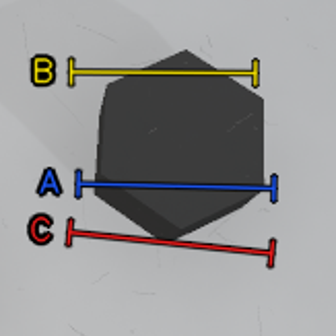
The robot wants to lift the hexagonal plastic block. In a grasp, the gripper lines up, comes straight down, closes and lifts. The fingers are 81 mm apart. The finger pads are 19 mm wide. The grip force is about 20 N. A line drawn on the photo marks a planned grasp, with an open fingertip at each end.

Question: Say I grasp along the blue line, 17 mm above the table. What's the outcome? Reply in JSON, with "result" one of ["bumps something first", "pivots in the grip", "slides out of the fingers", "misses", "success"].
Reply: {"result": "success"}
